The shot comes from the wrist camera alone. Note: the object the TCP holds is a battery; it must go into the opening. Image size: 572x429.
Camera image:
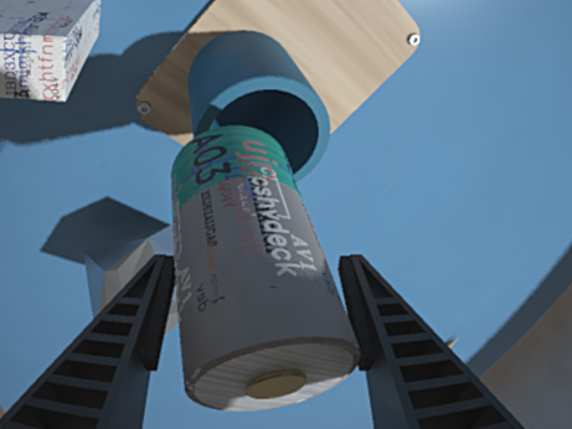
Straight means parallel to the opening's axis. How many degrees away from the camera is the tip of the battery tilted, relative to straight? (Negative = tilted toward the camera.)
-2°

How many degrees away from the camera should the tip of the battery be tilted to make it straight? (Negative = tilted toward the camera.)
2°

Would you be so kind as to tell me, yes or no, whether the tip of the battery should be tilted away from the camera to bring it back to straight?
Yes

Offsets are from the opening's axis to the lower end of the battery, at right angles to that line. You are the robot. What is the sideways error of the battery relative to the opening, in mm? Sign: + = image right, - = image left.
-12.7 mm
